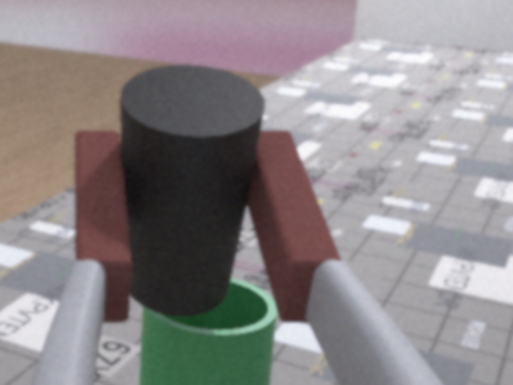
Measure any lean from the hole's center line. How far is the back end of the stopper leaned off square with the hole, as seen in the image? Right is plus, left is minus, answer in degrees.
2°

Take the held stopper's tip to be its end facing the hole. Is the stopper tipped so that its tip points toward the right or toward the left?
Its tip points toward the left.

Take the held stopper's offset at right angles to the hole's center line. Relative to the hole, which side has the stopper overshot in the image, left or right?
Left

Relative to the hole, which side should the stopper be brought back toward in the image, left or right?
Right

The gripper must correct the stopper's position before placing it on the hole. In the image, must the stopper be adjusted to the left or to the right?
To the right

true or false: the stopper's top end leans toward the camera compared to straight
true

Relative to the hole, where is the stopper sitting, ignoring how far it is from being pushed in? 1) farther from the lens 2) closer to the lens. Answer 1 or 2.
2

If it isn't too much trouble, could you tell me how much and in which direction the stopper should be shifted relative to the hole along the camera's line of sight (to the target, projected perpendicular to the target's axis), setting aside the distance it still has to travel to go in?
4.4 mm away from the camera

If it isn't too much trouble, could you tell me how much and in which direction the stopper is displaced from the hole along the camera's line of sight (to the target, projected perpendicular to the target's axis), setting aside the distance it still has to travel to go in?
4.4 mm toward the camera
